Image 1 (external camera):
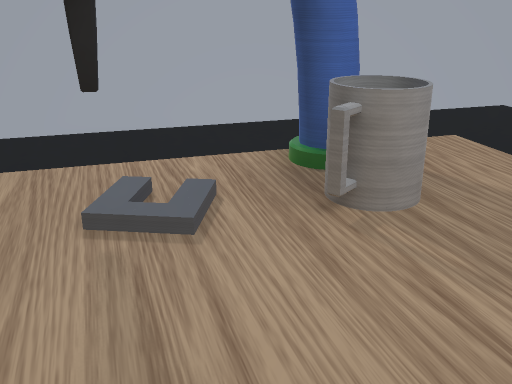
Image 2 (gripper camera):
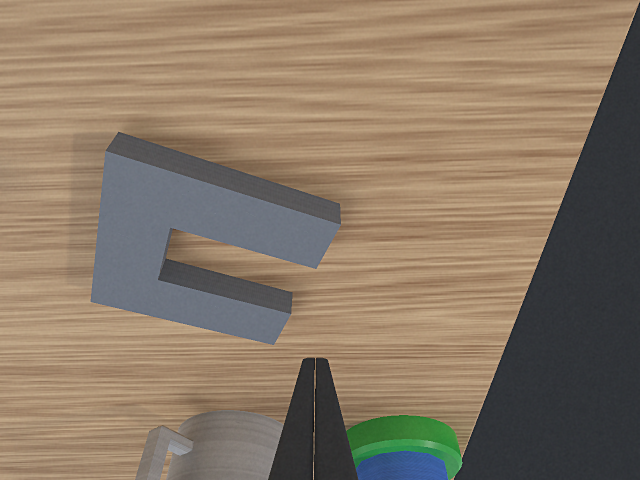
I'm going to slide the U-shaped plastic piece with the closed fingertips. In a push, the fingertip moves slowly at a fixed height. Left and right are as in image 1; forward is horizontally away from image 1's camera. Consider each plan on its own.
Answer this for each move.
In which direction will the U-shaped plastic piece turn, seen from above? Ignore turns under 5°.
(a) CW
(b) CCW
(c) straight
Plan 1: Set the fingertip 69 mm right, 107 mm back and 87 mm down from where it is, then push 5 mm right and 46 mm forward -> b
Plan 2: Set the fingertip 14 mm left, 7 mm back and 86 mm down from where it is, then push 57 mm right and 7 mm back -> a
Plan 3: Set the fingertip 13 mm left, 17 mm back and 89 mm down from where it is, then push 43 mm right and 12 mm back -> c
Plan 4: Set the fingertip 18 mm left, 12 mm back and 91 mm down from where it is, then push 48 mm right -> a
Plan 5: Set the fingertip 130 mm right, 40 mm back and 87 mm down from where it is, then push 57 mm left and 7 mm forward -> b
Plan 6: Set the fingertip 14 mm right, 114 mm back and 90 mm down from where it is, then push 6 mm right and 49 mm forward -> a
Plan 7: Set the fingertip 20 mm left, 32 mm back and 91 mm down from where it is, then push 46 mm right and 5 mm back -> c
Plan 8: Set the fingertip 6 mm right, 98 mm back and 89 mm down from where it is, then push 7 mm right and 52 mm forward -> a
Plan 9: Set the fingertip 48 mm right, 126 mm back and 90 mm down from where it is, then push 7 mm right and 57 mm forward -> c
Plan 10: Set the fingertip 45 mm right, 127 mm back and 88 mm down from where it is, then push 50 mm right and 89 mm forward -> b
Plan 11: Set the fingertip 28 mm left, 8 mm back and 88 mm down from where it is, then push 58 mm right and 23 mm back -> c
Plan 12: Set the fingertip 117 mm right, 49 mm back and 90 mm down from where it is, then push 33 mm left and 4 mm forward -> c
